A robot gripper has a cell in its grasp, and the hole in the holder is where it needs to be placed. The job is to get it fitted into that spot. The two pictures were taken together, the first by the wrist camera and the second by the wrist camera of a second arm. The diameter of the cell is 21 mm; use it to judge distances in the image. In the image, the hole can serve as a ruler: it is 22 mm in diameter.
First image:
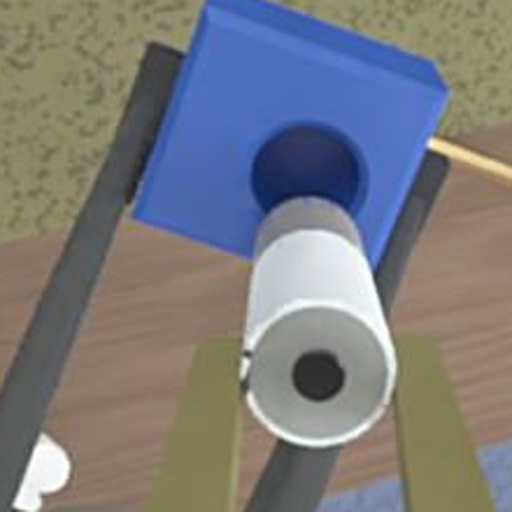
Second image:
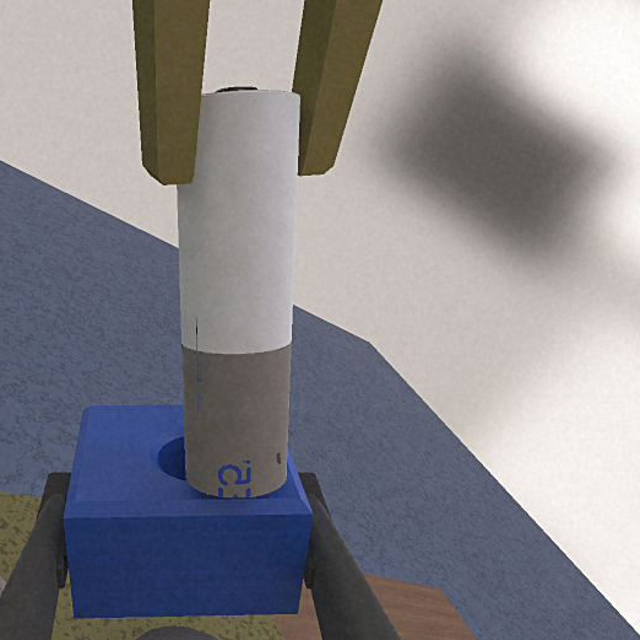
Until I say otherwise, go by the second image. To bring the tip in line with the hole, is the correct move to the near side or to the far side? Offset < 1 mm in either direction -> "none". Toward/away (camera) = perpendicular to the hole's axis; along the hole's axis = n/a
far side
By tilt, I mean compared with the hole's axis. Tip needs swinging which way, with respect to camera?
Away from the camera.
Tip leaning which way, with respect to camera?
Toward the camera.
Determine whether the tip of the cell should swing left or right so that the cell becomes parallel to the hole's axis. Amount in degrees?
3° left
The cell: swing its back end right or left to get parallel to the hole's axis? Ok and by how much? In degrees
3° right
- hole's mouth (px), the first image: [305, 181]
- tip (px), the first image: [307, 248]
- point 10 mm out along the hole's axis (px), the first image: [305, 199]
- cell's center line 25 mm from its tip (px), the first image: [310, 282]
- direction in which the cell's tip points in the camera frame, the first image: [-0.02, -0.16, 0.99]
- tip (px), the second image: [235, 476]
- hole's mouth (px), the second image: [205, 451]
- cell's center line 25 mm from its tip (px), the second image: [235, 360]
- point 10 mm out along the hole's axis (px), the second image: [206, 413]
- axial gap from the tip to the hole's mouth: 1.6 mm
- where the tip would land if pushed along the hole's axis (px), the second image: [235, 483]
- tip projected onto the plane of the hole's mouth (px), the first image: [307, 245]
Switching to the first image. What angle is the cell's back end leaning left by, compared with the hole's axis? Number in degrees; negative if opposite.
-1
